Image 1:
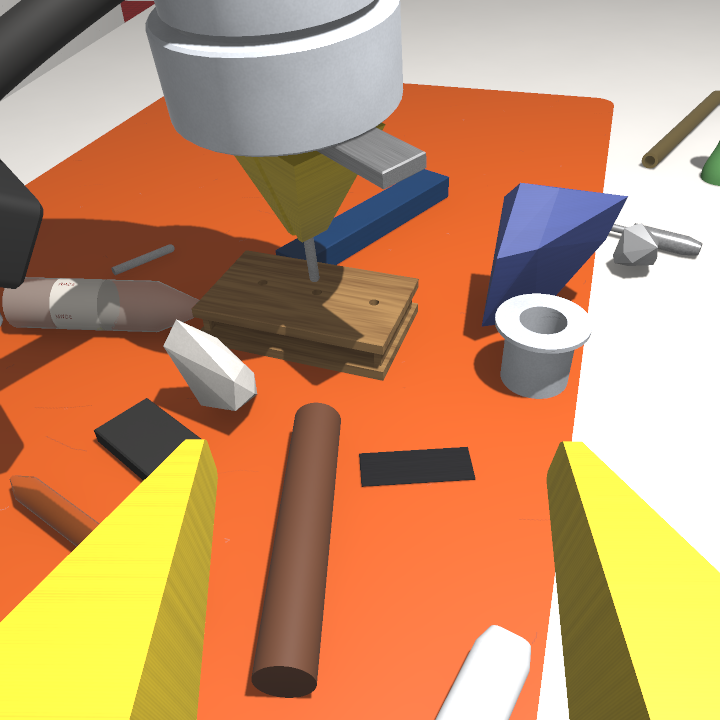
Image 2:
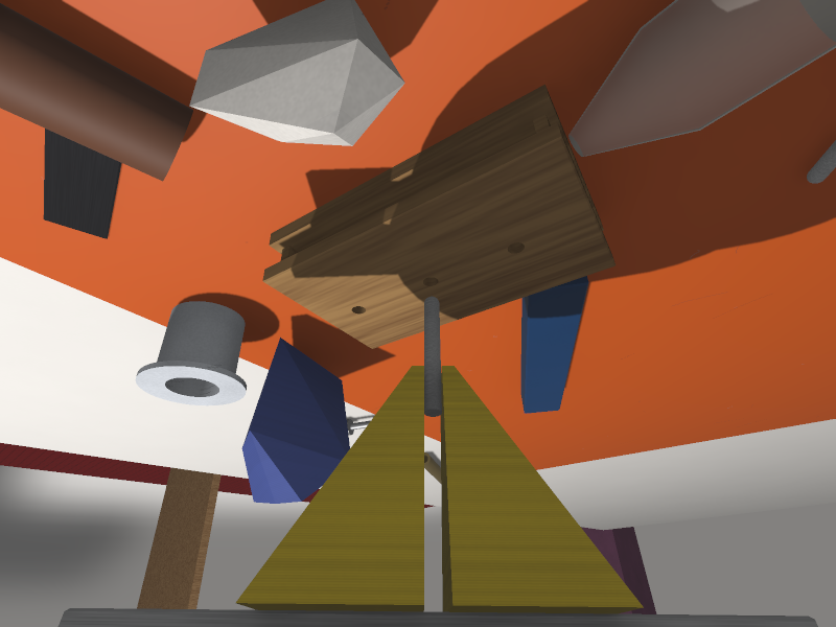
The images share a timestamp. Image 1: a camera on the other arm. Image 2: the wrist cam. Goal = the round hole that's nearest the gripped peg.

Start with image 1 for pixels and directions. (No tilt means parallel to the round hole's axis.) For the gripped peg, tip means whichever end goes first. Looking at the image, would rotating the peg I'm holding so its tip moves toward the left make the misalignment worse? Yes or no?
No
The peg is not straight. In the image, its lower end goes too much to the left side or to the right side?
right
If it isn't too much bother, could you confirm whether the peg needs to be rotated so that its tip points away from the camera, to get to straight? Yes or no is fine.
No
